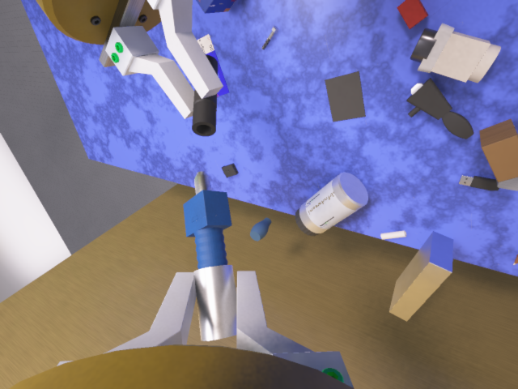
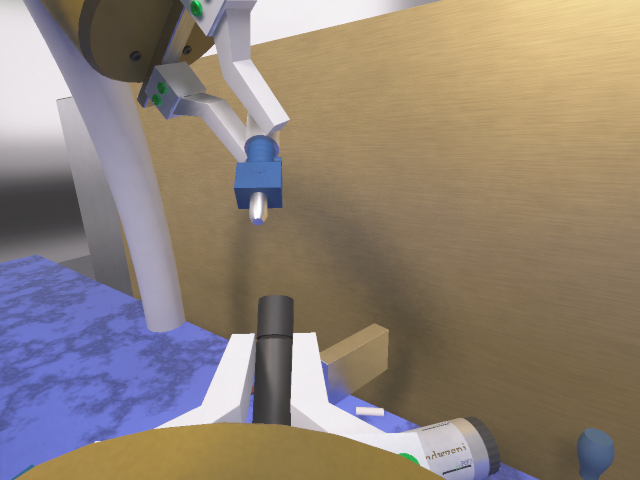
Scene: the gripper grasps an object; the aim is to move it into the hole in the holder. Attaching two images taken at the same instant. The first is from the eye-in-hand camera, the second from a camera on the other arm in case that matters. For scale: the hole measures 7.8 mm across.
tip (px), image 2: (257, 221)
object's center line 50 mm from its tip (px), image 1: (216, 292)

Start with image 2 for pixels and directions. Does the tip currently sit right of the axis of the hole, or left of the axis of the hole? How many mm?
left, 7.6 mm

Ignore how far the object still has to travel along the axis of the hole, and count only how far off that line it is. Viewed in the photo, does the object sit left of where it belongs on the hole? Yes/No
Yes
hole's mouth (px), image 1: (204, 129)

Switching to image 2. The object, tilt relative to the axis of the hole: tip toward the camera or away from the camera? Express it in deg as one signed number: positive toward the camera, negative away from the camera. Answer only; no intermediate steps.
9.5
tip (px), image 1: (201, 173)
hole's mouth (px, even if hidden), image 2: (276, 300)
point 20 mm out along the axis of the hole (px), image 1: (202, 164)
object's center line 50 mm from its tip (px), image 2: (262, 136)

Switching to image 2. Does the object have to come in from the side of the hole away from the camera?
No

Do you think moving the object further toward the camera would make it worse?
Yes
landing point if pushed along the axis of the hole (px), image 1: (204, 119)

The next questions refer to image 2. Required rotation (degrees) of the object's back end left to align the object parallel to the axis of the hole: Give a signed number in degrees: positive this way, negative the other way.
-0.4

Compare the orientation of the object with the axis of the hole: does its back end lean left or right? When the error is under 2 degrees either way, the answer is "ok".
ok
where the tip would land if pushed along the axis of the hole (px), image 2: (253, 297)
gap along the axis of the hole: 28.9 mm
